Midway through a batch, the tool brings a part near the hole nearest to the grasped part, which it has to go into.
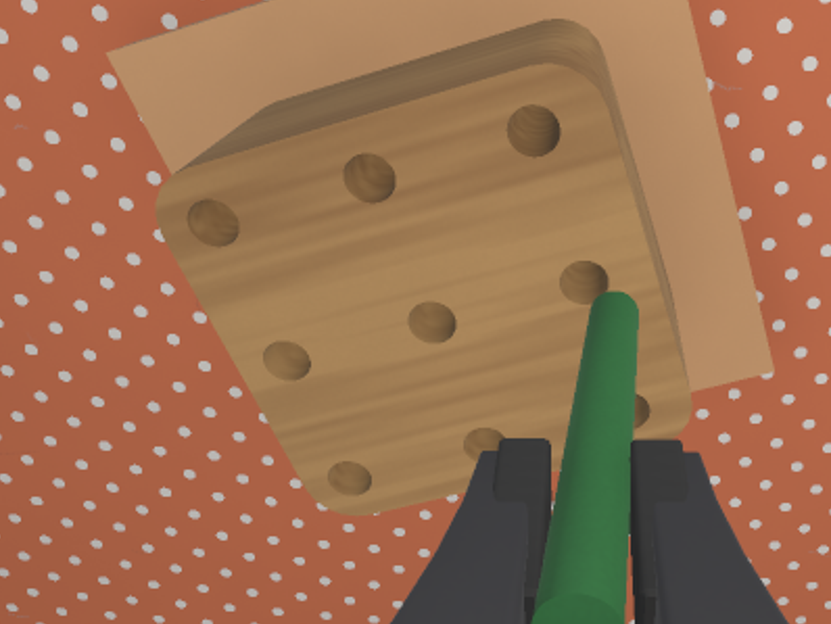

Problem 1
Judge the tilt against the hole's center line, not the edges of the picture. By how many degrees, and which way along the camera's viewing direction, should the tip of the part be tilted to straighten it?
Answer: 6° toward the camera
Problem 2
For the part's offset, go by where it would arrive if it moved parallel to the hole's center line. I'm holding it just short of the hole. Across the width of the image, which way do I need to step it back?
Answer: To the left.
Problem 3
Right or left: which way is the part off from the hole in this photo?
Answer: It's off to the right.
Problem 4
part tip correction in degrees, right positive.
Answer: -4
